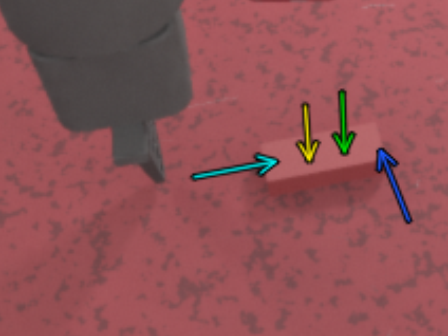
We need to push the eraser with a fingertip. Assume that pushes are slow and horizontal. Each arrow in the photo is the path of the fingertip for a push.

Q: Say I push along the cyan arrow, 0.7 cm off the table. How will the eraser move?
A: It slides along with almost no turn.
